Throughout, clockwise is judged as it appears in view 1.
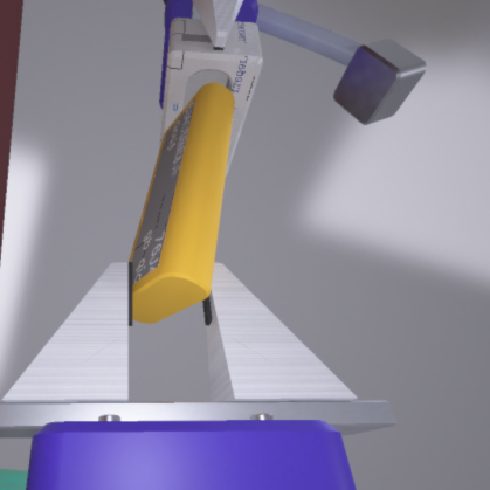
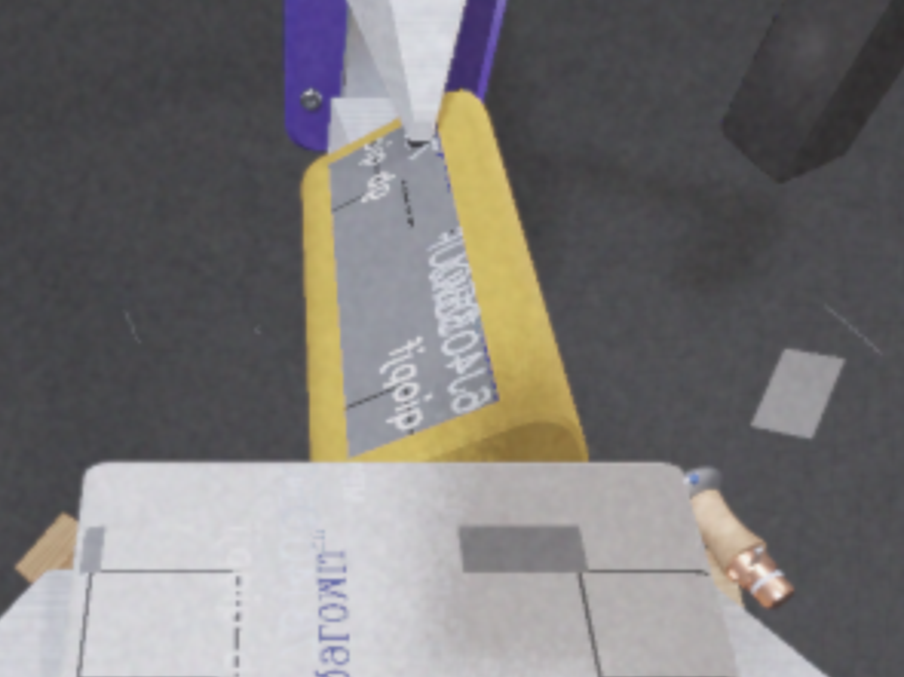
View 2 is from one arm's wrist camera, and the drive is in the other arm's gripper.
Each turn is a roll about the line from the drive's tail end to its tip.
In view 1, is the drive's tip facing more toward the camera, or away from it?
away

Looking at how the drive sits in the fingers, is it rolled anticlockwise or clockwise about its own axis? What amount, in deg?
clockwise, 29°

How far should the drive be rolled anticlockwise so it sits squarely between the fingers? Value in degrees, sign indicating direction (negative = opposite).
29
